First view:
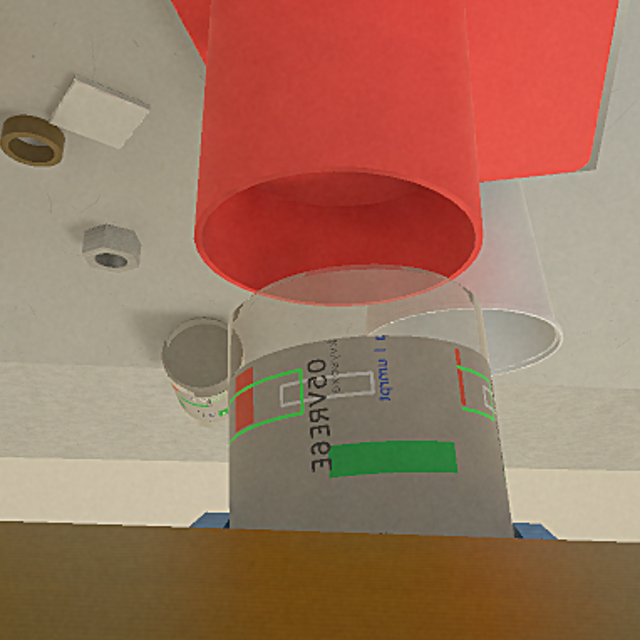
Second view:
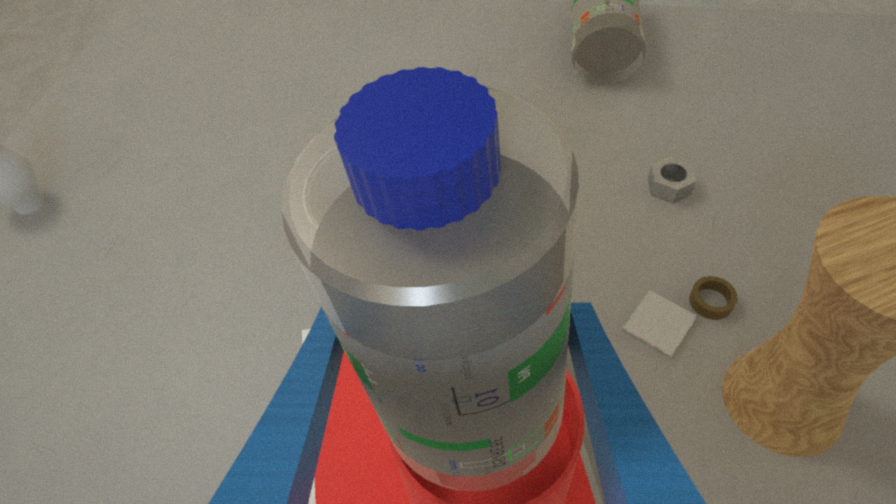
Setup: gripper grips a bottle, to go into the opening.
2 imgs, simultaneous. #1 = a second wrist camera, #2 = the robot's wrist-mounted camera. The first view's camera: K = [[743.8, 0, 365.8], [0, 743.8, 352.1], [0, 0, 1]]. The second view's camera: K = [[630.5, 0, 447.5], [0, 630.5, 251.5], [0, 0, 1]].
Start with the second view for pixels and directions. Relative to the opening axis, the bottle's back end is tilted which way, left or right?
left
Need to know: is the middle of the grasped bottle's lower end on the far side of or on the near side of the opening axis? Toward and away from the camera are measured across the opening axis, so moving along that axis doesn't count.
near side
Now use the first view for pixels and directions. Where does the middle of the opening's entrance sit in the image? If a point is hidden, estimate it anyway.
(339, 249)
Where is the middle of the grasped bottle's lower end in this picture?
(355, 317)
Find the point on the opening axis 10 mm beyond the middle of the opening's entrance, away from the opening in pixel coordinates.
(339, 289)
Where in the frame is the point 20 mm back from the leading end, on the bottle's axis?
(361, 410)
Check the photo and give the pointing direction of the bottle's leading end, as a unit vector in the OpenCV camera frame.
[-0.07, -0.93, 0.35]
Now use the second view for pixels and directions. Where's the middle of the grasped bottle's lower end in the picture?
(473, 402)
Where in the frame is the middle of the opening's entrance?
(484, 413)
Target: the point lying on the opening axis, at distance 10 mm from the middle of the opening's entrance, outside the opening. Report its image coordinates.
(484, 400)
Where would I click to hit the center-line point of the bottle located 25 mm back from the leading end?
(465, 363)
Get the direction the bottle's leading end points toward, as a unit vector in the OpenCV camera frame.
[0.12, 0.60, 0.79]
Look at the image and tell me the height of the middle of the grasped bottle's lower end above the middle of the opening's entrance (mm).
18
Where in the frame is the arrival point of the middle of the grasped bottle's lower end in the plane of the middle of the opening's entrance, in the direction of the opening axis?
(474, 426)
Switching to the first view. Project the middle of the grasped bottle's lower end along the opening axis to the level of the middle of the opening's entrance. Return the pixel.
(354, 239)
